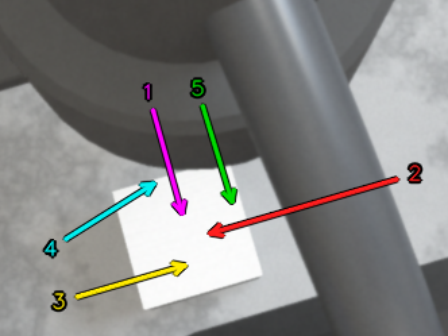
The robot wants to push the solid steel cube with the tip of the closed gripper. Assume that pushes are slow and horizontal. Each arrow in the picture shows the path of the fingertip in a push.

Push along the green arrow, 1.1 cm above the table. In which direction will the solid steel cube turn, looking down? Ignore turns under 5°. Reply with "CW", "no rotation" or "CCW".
CW
